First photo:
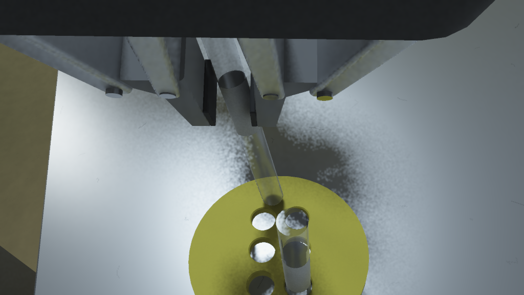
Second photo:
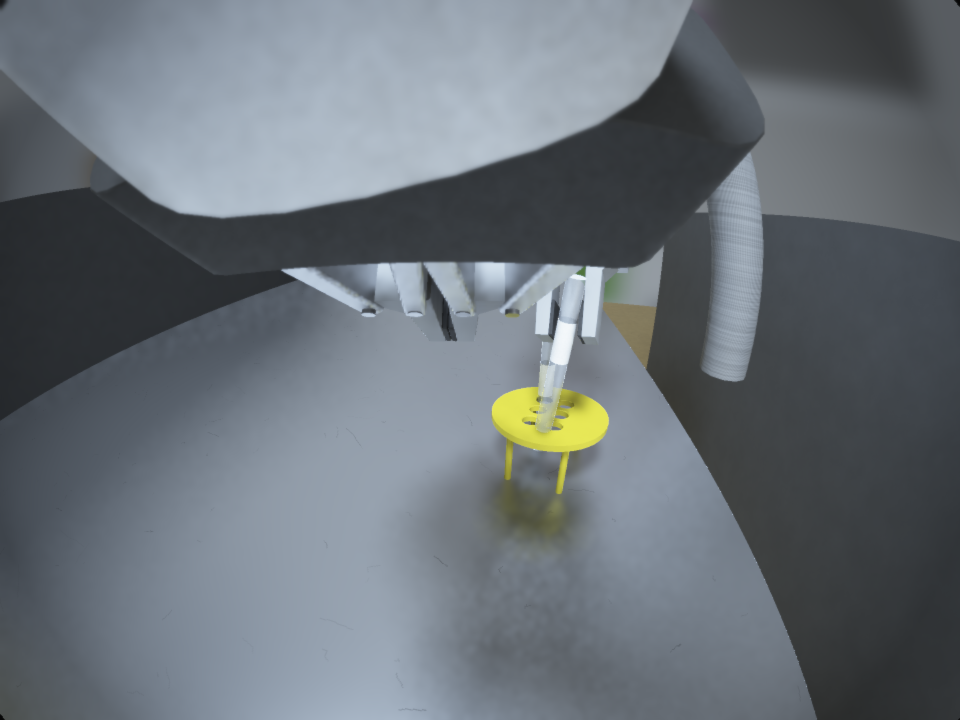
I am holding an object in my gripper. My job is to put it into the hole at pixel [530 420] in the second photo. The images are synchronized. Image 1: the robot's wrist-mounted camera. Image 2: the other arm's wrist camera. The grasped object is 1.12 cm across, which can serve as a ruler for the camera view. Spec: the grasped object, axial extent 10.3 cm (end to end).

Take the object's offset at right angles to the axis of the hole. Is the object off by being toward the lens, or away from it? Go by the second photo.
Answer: Toward the lens, 13.5 mm.

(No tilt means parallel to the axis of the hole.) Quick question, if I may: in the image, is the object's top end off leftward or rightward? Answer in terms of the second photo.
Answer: It is off 6° rightward.

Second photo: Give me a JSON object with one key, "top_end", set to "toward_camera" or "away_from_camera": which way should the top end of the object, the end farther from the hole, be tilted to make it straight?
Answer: {"top_end": "away_from_camera"}

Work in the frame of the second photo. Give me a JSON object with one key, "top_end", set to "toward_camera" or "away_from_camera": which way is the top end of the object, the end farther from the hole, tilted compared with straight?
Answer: {"top_end": "toward_camera"}

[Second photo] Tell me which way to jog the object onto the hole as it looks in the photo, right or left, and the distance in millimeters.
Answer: Left, 8.9 millimeters

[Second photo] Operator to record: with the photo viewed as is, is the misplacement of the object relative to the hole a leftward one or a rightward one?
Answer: Rightward
